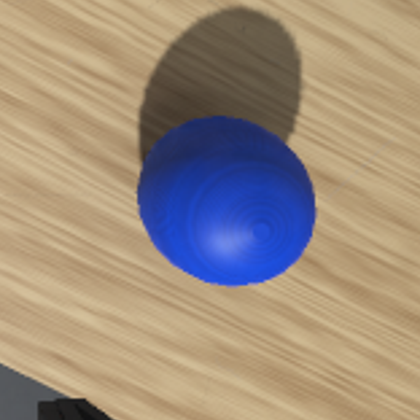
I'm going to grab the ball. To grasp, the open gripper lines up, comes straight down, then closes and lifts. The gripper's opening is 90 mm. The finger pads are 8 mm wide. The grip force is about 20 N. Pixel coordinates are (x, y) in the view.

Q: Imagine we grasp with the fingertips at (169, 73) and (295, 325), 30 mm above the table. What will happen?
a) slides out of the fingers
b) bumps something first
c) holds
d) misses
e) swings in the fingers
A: c
